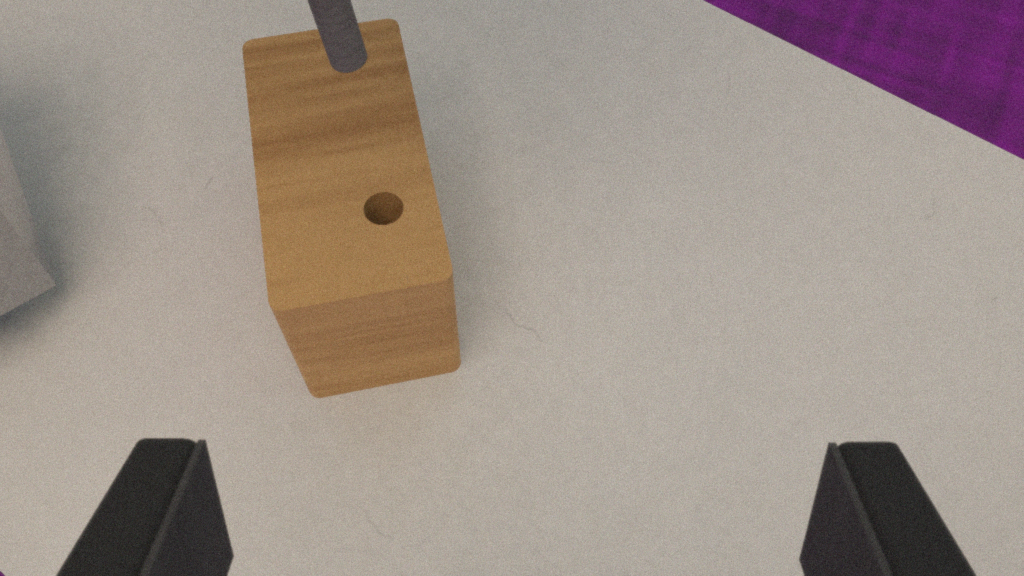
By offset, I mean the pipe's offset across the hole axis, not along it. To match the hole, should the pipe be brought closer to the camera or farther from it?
Closer
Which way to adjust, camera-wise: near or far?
Near.
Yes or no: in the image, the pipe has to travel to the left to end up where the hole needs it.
No
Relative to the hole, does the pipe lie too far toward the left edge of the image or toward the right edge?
It lies too far toward the left edge.
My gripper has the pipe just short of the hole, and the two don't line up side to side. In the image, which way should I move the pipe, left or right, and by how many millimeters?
Right, 1 mm
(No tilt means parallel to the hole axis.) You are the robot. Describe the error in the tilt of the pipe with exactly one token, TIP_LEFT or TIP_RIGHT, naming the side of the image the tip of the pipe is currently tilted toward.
TIP_RIGHT
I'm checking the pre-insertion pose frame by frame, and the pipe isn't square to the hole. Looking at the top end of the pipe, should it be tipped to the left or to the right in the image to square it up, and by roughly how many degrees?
To the right, about 5°
